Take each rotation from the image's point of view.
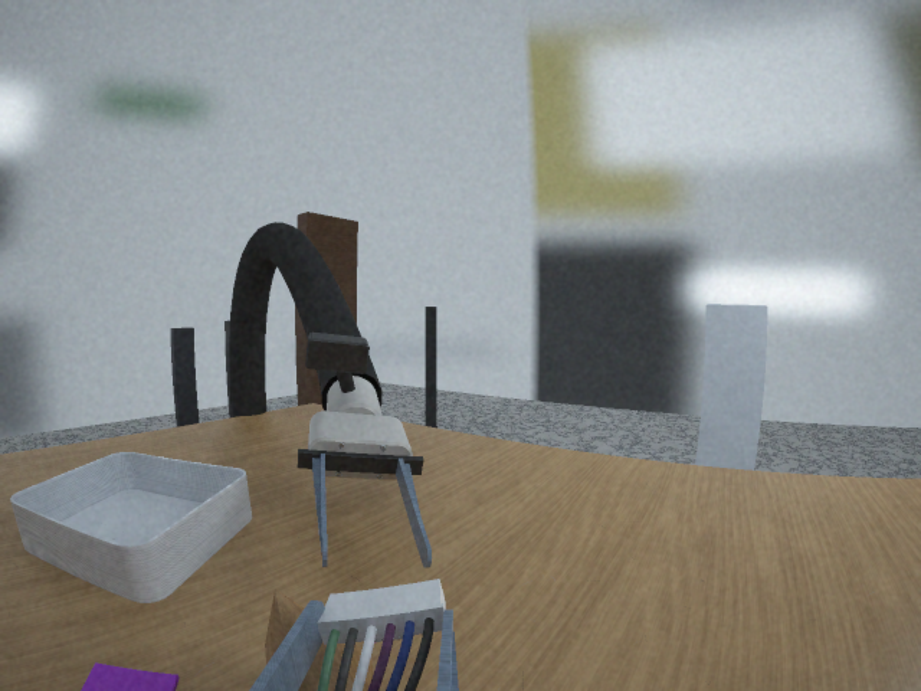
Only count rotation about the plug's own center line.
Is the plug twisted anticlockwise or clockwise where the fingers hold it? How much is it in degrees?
Anticlockwise, 11 degrees
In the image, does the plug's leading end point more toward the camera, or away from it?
Away
